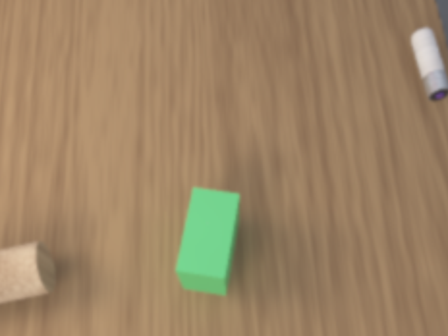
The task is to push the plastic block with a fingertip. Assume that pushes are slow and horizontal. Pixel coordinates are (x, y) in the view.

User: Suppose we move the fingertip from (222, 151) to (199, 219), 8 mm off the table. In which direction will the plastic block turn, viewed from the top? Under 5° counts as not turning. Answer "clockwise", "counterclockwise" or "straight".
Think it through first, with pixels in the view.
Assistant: In the view, it goes mostly down.
The center of mass is at (210, 243). Projected to the push's height, it's at (211, 249).
The push's line passes left of the center of mass.
Pushing down, left of the center of mass, turns it counterclockwise.
Answer: counterclockwise
